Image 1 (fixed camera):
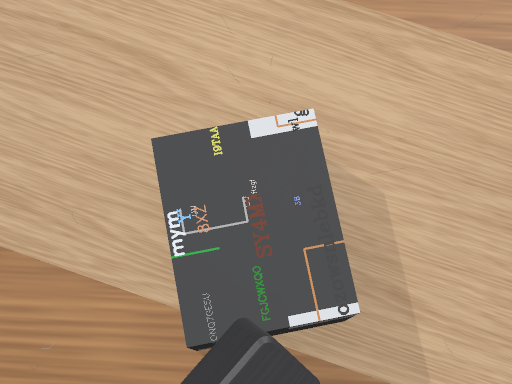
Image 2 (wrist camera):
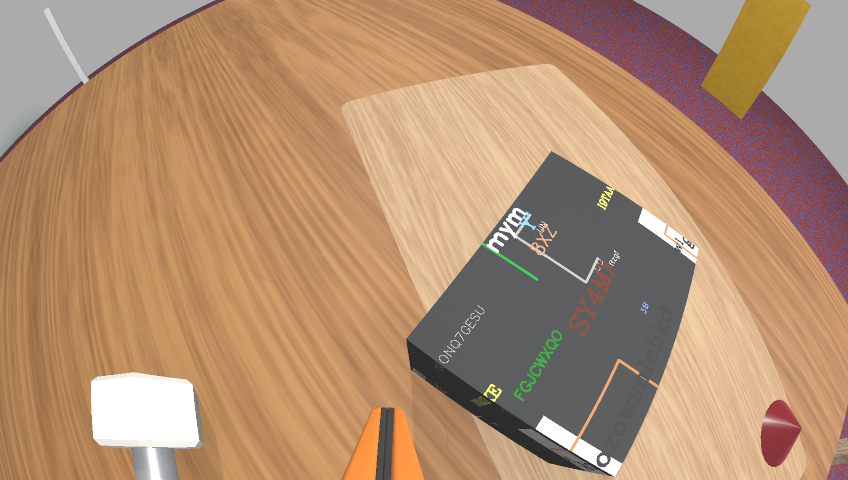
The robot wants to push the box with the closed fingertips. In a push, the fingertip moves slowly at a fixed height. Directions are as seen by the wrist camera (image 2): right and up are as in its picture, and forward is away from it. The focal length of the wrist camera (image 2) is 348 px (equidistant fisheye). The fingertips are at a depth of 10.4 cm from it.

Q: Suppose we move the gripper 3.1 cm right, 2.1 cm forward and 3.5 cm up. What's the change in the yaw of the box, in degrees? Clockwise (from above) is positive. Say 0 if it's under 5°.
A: 13
